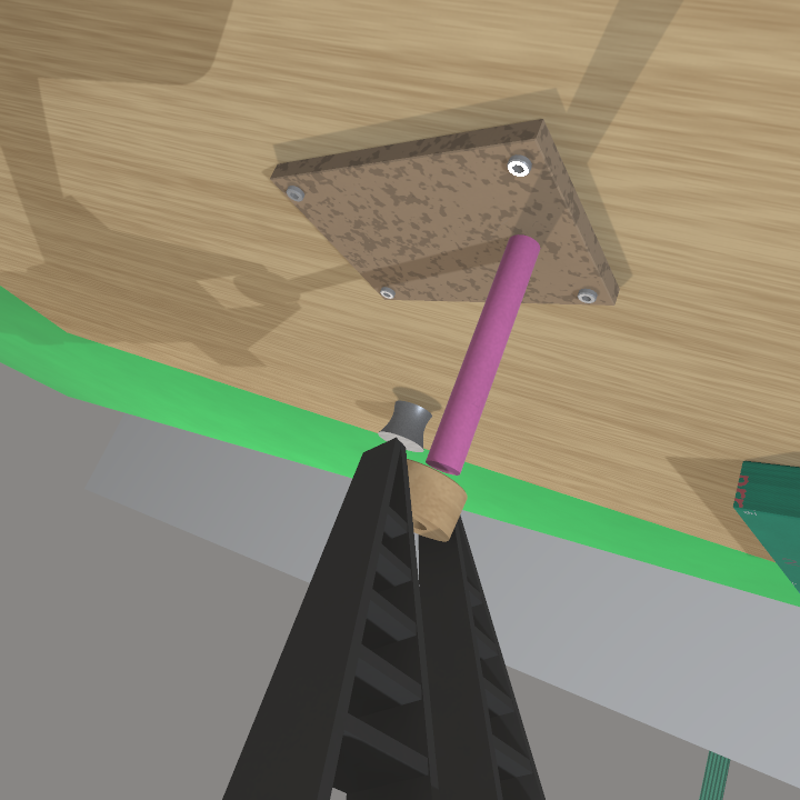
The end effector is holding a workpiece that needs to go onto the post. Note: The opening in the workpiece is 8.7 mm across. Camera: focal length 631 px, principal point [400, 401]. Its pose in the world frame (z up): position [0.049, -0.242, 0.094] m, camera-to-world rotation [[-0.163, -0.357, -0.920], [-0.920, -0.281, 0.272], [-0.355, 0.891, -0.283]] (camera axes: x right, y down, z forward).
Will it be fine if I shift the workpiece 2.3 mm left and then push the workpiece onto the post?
No. That move goes the wrong way. Swing the workpiece's rear end 4.7° right and 4.6° away from the camera, pivoting on its leading end. Shift the workpiece 2.3 mm right. Then push it straight on.

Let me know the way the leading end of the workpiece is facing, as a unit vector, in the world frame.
[-0.09, -0.06, -0.99]

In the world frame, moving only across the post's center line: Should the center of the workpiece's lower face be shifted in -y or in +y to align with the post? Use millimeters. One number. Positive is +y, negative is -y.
-2.2

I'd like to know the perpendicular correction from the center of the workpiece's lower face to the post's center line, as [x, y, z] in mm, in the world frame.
[-0.6, -2.2, 0.0]

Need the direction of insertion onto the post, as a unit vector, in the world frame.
[0.00, 0.00, -1.00]
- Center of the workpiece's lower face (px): [427, 478]
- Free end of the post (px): [442, 467]
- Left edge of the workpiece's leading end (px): [388, 460]
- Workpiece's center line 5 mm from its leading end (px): [417, 499]
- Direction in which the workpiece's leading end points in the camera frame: [0.43, -0.83, 0.35]
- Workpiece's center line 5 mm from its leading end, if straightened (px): [419, 500]
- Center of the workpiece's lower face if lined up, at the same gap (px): [437, 482]
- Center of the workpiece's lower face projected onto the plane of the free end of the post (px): [433, 464]
